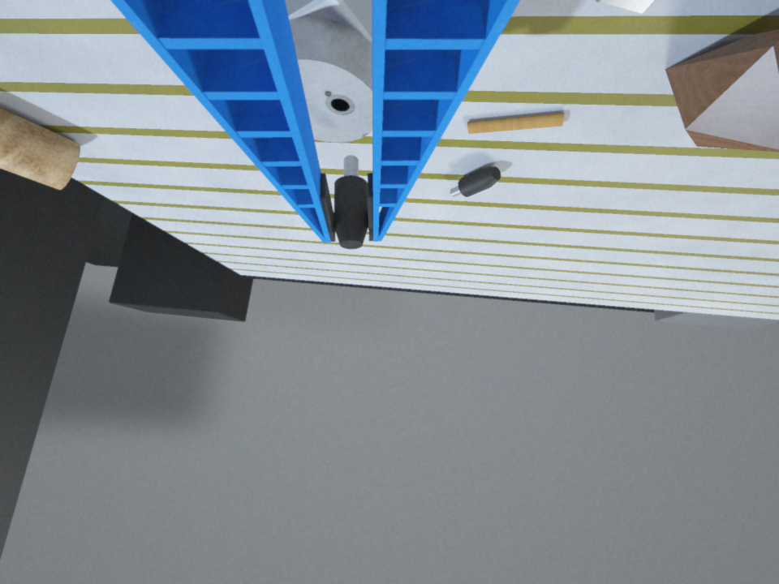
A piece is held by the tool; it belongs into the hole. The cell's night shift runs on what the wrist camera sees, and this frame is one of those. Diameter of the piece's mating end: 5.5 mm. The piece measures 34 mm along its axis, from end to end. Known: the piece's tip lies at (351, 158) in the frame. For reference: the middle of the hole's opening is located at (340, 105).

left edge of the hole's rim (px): (330, 103)
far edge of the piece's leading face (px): (350, 161)
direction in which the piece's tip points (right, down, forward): [-0.03, -0.96, 0.28]
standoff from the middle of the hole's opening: 7.2 mm
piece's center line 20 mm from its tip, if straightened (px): (343, 208)
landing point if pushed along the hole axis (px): (353, 140)

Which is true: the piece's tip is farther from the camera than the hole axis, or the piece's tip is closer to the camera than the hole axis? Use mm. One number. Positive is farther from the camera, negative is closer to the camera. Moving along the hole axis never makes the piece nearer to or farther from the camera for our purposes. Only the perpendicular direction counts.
18.1

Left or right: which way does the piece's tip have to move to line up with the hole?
left

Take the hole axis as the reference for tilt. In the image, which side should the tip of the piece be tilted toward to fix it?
Right

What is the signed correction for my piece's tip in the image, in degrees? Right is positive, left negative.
7°

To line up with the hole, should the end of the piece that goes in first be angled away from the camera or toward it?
toward
